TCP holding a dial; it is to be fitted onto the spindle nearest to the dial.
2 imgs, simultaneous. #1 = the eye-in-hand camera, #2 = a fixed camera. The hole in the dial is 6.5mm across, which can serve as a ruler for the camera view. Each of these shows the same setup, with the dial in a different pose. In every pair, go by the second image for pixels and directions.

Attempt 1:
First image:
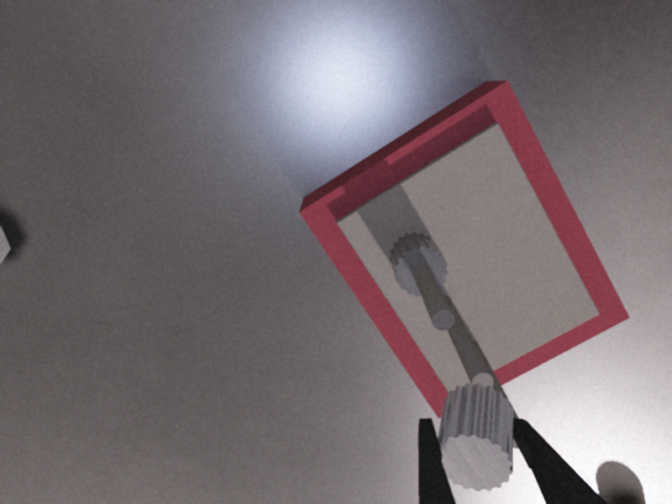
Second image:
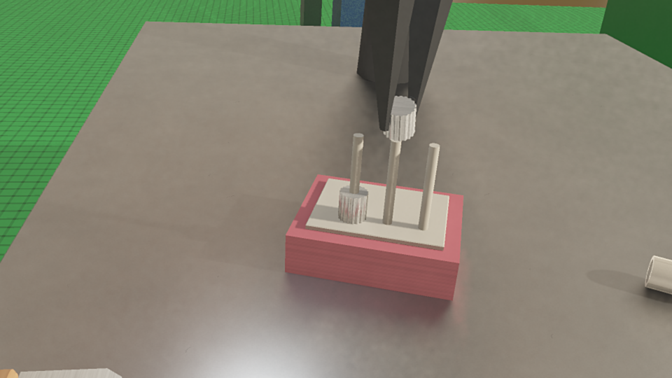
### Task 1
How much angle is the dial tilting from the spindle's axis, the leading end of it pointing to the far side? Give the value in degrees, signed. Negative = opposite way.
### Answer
19

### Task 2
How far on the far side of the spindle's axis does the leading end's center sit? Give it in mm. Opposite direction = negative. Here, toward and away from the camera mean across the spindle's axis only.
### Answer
-5

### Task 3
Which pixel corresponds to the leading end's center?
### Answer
(398, 130)

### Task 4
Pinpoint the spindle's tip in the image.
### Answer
(396, 140)

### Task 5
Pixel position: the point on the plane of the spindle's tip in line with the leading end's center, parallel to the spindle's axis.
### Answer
(397, 143)

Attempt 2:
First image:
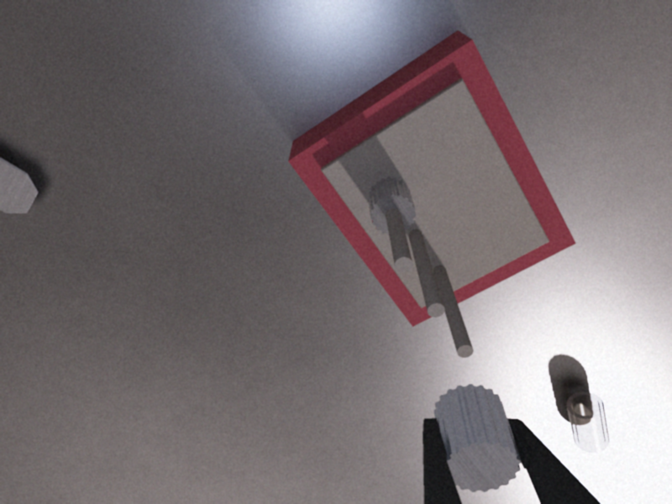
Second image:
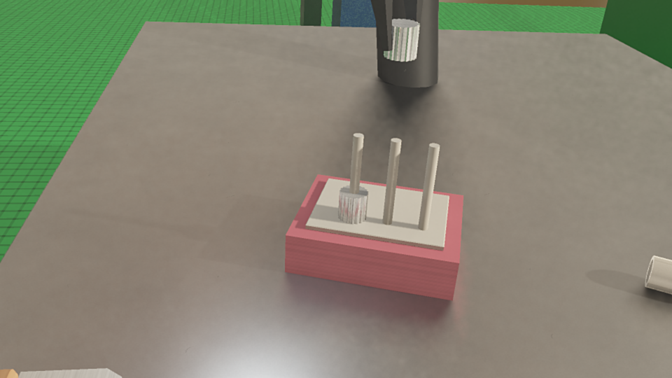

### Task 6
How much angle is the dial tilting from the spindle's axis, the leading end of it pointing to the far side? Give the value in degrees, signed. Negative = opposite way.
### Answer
2

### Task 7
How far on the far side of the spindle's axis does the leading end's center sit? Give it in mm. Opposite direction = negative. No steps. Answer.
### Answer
3

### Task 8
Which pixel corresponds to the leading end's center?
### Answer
(399, 56)

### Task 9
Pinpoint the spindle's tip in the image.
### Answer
(396, 140)

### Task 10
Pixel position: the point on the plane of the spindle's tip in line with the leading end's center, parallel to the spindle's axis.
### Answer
(391, 138)

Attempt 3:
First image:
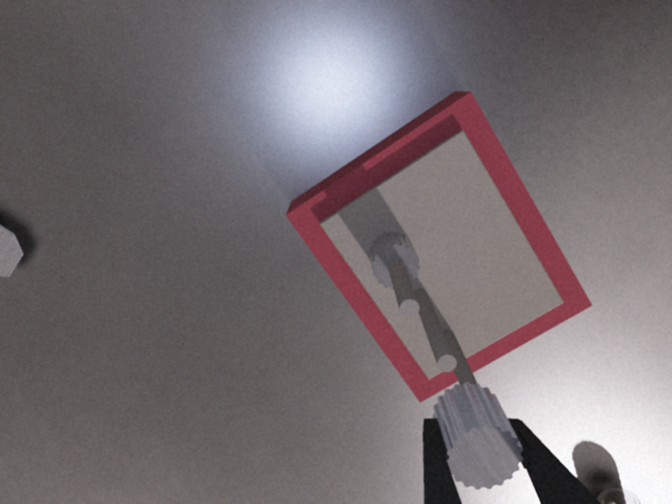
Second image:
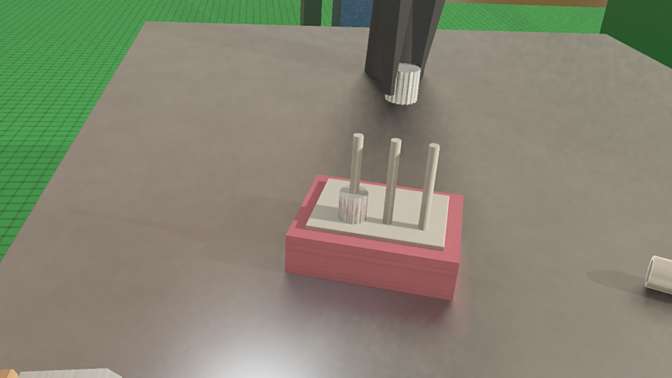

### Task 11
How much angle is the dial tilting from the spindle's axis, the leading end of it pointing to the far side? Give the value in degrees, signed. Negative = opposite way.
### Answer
0

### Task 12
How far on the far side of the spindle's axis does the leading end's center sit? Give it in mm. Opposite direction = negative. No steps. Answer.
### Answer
0

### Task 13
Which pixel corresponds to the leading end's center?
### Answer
(400, 98)

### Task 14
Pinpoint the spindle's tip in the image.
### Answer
(396, 140)

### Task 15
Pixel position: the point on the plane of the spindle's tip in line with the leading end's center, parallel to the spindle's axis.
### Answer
(396, 140)

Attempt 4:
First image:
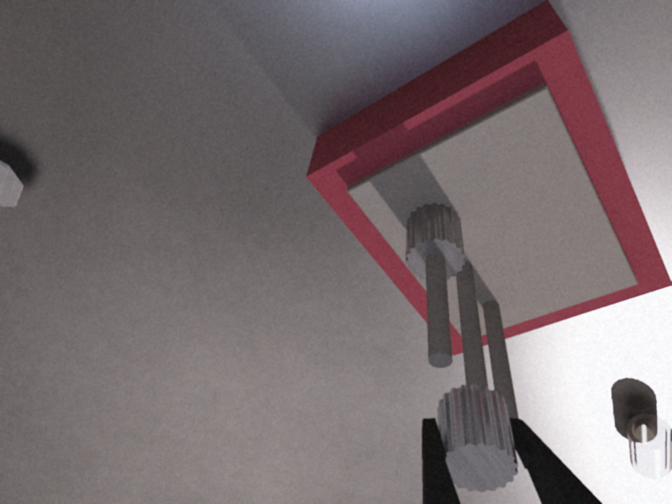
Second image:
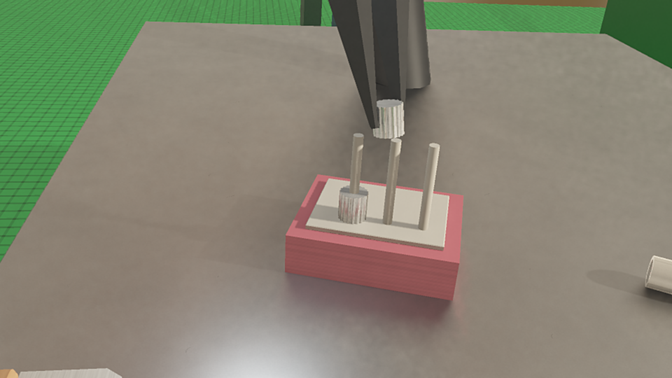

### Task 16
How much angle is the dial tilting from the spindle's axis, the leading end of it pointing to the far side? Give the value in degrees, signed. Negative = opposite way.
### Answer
-5

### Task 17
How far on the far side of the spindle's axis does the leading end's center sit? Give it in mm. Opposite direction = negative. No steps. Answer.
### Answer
0

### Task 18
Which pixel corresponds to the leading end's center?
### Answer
(388, 133)

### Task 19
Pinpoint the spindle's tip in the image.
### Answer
(396, 140)

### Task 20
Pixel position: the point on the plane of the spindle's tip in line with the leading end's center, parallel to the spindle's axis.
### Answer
(388, 139)

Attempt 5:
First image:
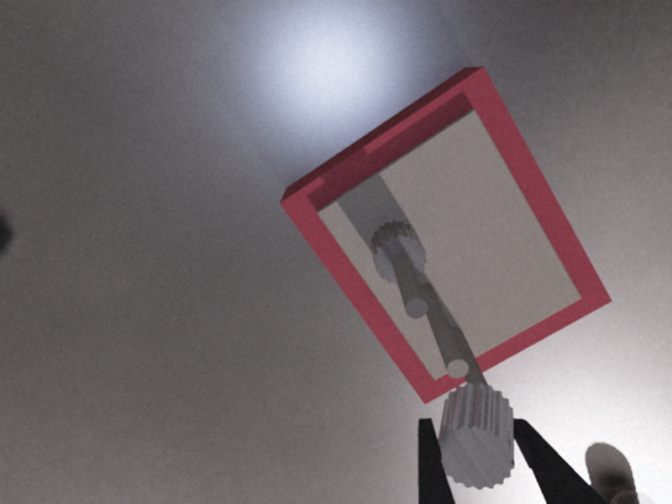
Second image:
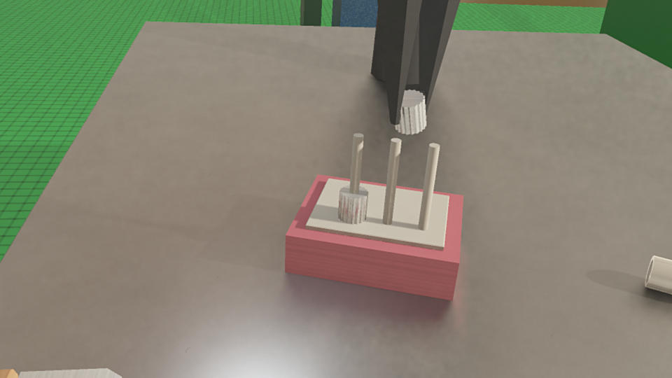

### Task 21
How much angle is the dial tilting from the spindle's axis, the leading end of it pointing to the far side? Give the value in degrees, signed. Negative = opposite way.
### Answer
14

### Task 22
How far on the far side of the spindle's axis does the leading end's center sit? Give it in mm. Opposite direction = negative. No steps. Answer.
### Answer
-1

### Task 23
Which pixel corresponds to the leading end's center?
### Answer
(410, 125)

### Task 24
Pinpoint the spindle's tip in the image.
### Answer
(396, 140)

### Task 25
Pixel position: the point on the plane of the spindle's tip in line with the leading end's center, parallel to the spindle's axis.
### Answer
(408, 142)

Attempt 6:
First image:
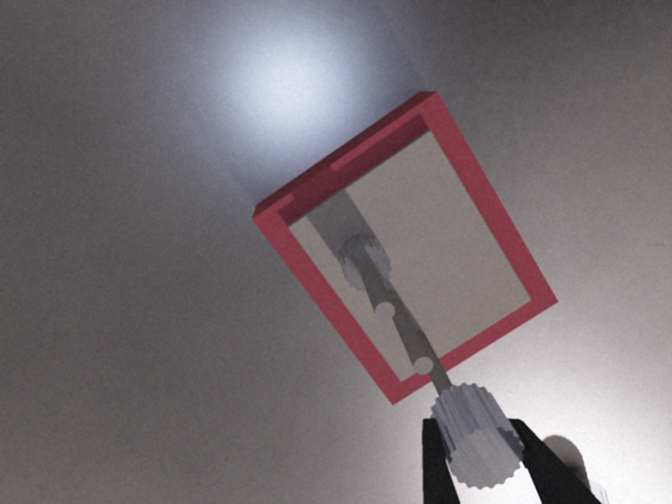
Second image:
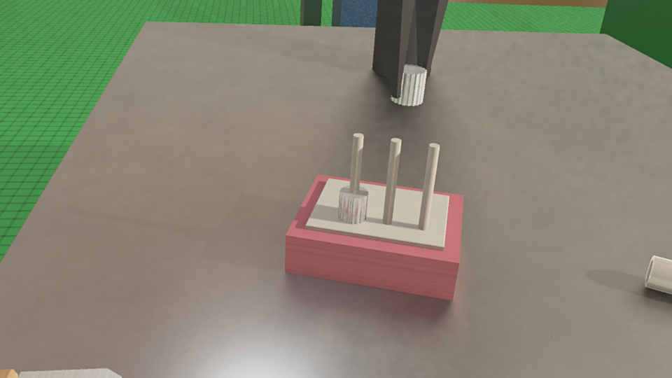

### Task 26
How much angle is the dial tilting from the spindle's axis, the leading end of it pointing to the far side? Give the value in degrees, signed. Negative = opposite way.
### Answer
1

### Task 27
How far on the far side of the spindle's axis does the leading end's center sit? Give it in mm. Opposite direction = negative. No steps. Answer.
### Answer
4

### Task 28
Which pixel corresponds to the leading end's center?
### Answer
(406, 100)

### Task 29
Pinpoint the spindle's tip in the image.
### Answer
(396, 140)

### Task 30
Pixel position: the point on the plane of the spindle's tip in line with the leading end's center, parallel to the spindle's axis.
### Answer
(402, 138)
